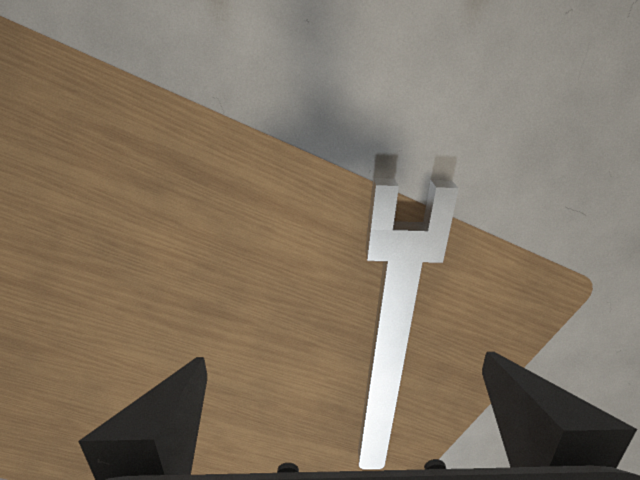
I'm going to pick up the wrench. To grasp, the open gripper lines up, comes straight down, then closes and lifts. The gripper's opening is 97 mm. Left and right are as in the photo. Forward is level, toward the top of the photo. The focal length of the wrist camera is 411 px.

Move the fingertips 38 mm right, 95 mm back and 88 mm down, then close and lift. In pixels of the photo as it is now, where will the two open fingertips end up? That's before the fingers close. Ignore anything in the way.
(314, 373) and (464, 370)

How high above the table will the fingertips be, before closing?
6 mm

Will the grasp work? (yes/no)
yes

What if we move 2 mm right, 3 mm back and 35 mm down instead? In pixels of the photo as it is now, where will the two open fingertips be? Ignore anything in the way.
(228, 310) and (456, 306)

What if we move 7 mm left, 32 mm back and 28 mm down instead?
(214, 373) and (432, 369)

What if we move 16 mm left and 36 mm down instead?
(188, 303) and (415, 299)

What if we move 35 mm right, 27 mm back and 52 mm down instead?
(309, 327) and (505, 323)

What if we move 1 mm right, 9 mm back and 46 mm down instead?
(233, 305) and (445, 301)

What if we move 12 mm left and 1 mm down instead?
(172, 364) and (448, 359)

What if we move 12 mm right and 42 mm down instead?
(255, 294) and (475, 290)
